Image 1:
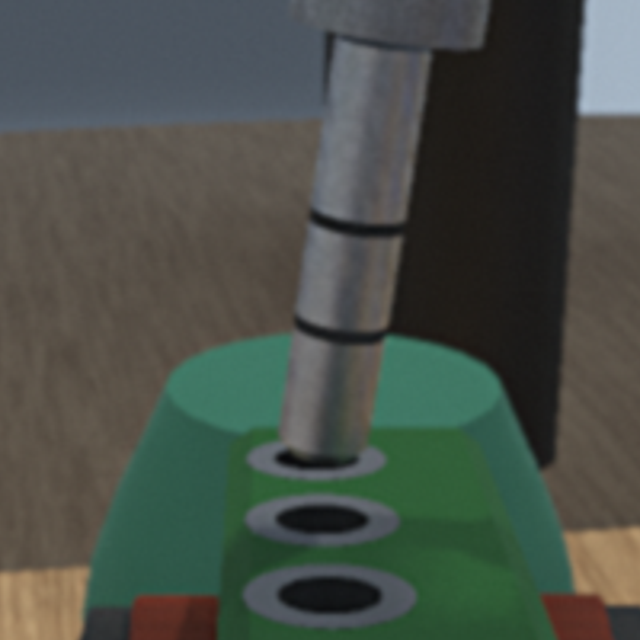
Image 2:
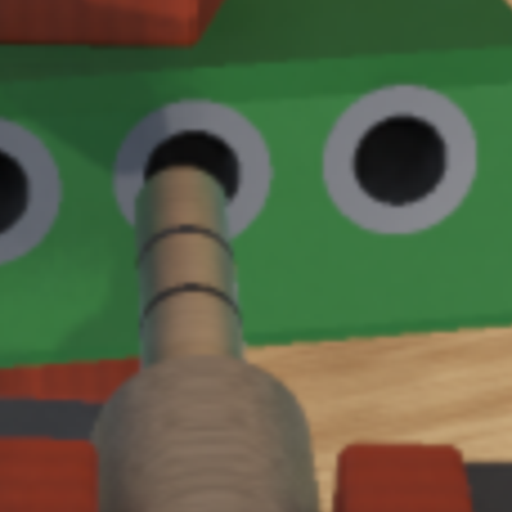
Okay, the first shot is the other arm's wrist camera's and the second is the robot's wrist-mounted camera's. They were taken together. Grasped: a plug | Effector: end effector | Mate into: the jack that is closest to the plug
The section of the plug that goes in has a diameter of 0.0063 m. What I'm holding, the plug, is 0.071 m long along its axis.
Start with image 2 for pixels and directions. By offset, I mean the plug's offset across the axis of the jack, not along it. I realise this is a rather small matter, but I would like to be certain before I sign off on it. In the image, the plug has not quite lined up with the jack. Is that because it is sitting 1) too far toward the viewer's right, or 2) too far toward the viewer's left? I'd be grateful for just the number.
2

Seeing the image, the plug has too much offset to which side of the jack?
The left

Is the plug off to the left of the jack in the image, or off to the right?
It's off to the left.

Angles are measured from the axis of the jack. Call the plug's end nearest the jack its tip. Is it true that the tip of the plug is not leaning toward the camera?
No

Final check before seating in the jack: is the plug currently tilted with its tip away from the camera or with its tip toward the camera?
It is tilted with its tip 6° toward the camera.

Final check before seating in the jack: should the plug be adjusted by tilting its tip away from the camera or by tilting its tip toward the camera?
It should be adjusted by tilting its tip 6° away from the camera.

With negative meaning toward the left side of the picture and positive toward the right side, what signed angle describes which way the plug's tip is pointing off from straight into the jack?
+6°

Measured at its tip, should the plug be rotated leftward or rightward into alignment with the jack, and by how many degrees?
Leftward, 6°
